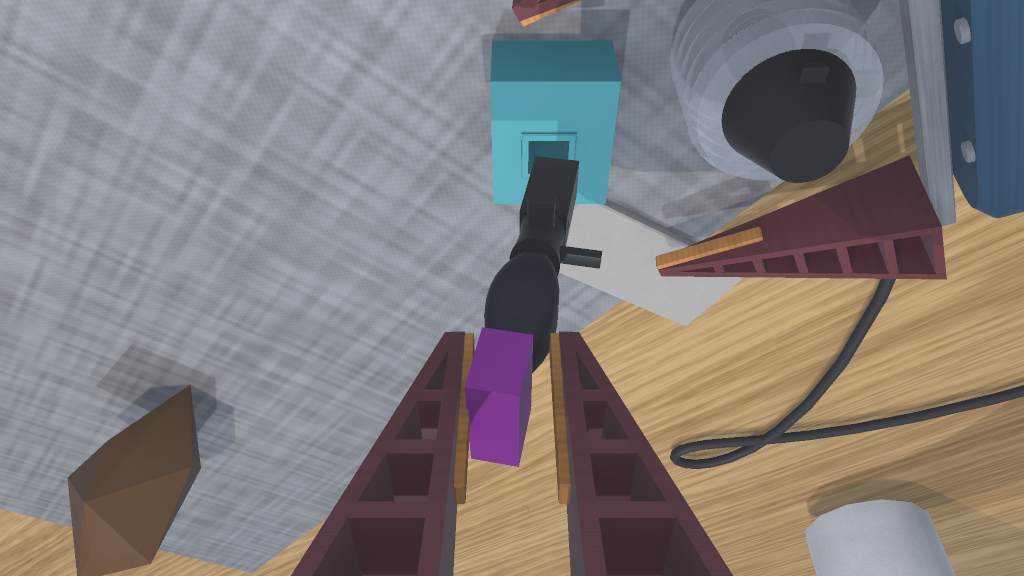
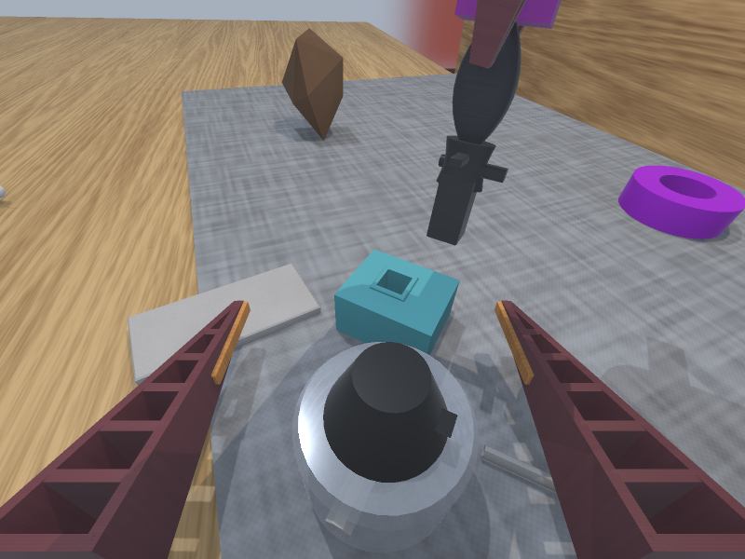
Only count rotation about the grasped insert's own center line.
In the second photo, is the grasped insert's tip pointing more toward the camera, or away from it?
away
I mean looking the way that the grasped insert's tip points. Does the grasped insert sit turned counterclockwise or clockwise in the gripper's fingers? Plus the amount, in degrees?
0 degrees
